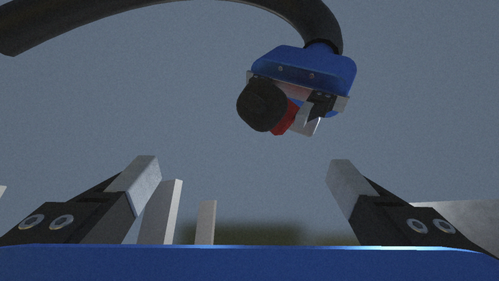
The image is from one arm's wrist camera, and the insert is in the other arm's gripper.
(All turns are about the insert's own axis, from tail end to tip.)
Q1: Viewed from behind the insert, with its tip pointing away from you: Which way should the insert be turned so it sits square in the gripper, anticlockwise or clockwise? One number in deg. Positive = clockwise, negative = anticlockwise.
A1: 20
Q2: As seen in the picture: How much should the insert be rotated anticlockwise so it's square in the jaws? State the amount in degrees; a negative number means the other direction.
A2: 20
